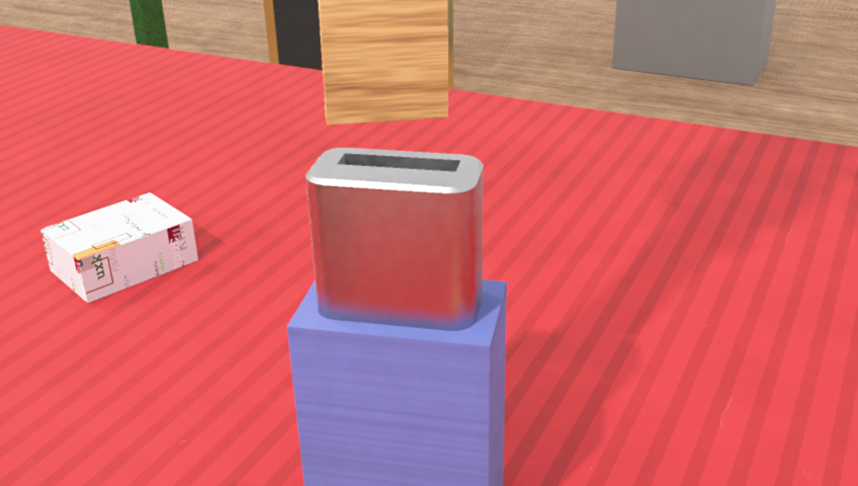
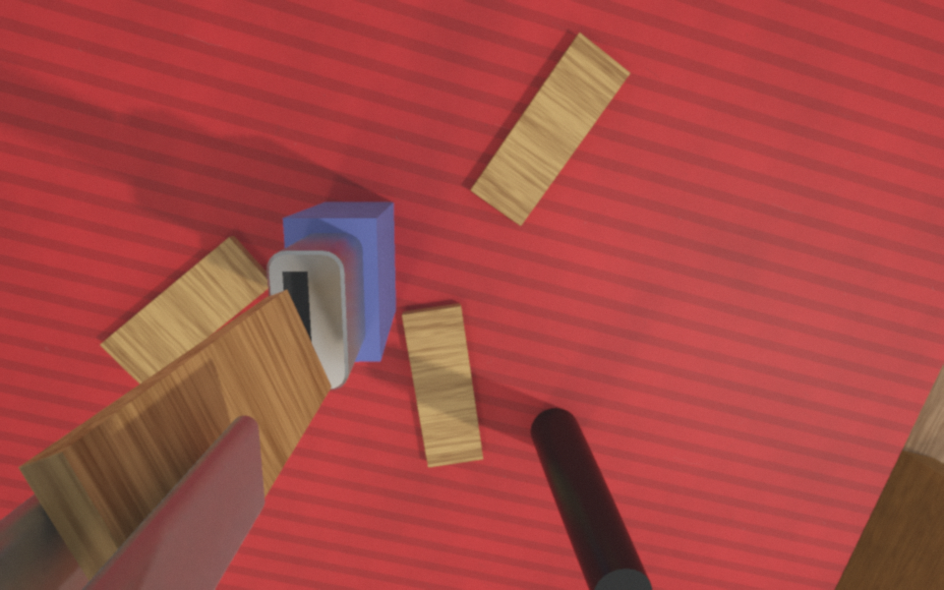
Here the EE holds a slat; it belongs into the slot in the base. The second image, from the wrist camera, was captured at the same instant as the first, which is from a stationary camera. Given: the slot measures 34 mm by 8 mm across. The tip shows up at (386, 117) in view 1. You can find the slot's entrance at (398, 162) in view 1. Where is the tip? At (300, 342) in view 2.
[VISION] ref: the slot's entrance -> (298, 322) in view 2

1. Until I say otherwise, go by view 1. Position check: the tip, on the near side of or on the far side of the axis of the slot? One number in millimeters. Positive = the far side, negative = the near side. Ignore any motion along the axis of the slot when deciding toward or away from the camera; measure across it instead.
-3.4

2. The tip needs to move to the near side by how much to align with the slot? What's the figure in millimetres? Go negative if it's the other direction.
-3.4

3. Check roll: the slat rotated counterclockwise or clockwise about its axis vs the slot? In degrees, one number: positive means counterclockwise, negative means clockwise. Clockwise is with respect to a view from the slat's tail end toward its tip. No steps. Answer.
21

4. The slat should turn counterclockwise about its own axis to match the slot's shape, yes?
no

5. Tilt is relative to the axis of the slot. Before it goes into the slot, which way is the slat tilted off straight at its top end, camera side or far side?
Far side

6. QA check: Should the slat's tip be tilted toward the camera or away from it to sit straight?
The tip should be tilted 3° away from the camera.

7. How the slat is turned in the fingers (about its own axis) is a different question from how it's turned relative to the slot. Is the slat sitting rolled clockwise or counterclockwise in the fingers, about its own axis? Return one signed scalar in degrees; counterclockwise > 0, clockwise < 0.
21

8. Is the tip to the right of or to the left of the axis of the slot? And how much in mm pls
left, 2.8 mm

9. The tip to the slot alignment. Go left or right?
right
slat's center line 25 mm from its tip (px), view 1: (383, 25)
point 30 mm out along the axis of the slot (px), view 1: (394, 58)
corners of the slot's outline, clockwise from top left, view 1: (344, 153), (461, 160), (455, 171), (336, 164)
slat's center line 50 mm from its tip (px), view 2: (231, 416)
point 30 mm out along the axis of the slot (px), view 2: (271, 353)
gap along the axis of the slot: 14.6 mm
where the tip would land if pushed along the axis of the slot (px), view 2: (310, 328)
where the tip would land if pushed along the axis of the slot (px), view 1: (389, 167)
